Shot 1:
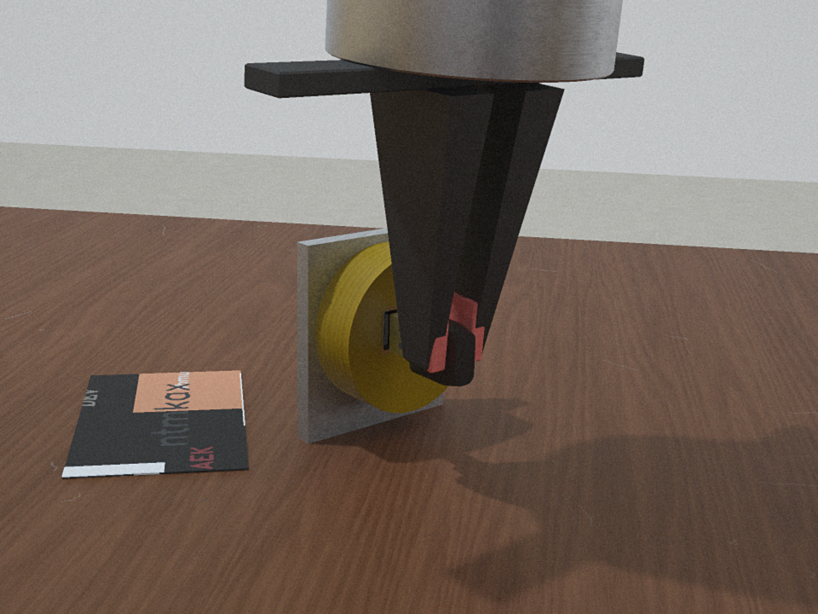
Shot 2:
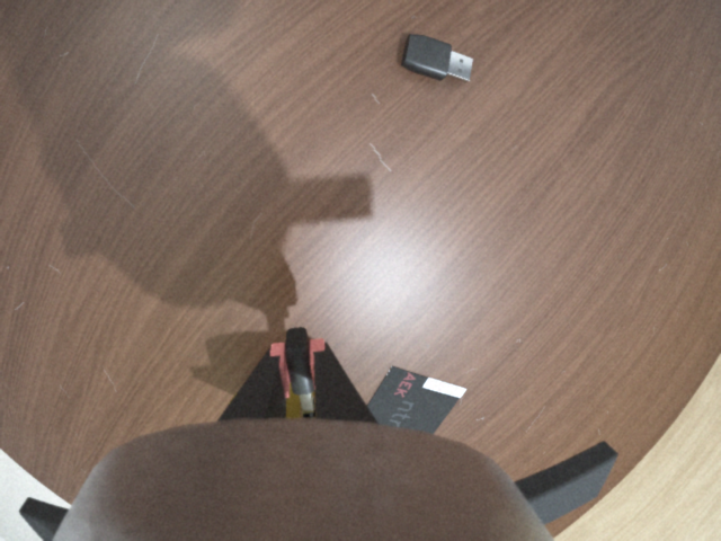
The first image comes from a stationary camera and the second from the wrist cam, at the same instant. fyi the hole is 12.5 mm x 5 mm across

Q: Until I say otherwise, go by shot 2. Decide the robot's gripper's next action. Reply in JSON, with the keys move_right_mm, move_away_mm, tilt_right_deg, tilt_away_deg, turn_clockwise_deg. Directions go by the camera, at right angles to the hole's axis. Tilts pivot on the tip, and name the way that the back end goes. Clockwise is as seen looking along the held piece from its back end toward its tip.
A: {"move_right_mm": 0.1, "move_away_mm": 0.0, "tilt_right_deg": 0, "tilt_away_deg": 0, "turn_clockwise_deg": 0}
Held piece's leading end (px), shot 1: (394, 331)
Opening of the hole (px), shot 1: (390, 329)
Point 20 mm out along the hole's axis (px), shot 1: (433, 346)
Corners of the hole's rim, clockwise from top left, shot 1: (384, 311), (397, 308), (396, 347), (383, 350)
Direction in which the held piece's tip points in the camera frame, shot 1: [-0.64, -0.24, 0.73]
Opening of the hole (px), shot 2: (308, 407)
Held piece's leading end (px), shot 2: (308, 403)
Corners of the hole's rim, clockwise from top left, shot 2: (302, 399), (314, 397), (315, 417), (303, 418)
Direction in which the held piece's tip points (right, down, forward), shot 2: [0.06, 0.95, 0.32]
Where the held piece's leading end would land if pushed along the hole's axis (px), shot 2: (308, 407)
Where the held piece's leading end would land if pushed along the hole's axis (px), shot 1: (390, 329)
